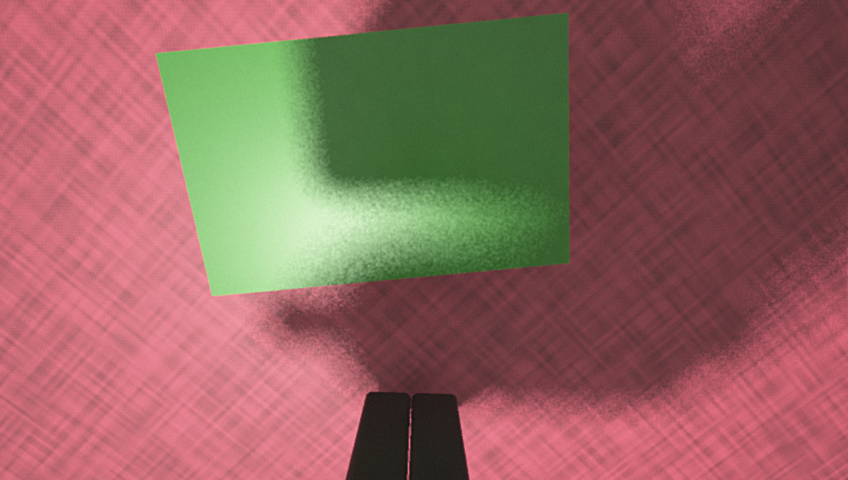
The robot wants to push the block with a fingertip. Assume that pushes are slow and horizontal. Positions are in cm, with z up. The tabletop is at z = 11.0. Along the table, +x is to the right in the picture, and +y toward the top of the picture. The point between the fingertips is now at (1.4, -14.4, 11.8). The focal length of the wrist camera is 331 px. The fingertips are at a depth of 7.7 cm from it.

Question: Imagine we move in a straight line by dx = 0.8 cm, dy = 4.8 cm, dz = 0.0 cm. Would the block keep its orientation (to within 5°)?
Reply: No.

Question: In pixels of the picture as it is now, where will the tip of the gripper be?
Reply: (448, 207)

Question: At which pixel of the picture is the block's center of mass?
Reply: (383, 166)

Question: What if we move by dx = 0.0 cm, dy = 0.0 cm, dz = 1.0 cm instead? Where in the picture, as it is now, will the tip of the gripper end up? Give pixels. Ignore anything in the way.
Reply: (409, 450)

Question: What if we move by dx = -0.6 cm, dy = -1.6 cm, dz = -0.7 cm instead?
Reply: (388, 450)
